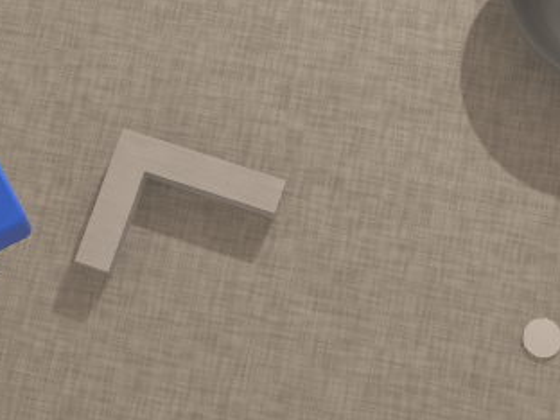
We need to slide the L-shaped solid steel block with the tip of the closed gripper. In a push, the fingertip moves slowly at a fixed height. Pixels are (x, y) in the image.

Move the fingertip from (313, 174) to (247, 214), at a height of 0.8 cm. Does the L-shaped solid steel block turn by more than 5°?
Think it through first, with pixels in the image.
In the image, it goes mostly left.
The center of mass is at (165, 190).
The push's line passes below the center of mass.
Pushing left, below the center of mass, turns it clockwise.
Answer: Yes.
